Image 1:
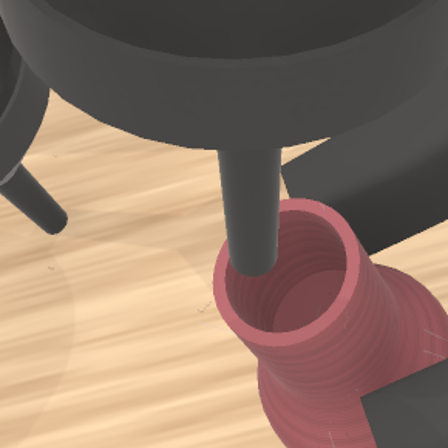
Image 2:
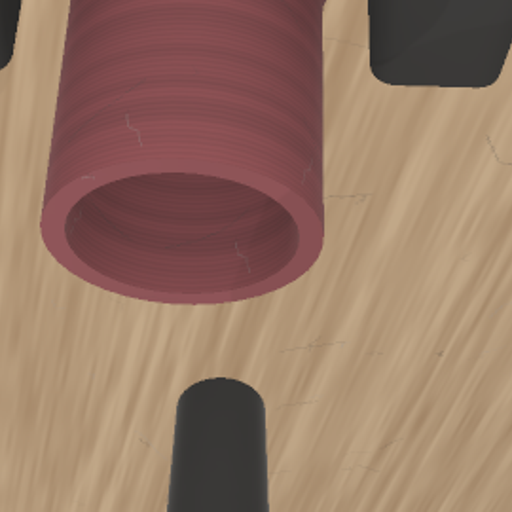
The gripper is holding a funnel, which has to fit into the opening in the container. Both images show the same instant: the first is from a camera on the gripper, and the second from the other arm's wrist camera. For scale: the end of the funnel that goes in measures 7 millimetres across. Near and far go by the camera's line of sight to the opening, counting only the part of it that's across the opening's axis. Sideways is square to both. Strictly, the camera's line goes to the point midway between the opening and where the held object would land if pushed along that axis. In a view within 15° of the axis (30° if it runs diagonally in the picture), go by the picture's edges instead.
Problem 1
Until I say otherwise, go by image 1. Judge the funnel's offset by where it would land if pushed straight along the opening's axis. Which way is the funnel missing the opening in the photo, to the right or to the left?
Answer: It's missing it to the left.
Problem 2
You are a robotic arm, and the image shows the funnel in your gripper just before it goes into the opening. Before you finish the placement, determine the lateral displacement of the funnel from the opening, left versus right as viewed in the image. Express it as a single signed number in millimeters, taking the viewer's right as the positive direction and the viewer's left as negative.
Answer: -2 mm
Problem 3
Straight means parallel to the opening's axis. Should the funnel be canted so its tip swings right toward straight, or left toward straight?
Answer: Right
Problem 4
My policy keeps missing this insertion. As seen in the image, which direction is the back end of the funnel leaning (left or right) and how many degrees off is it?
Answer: Right, 17.6 degrees
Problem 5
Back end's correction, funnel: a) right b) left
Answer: b
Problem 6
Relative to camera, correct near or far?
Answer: Far
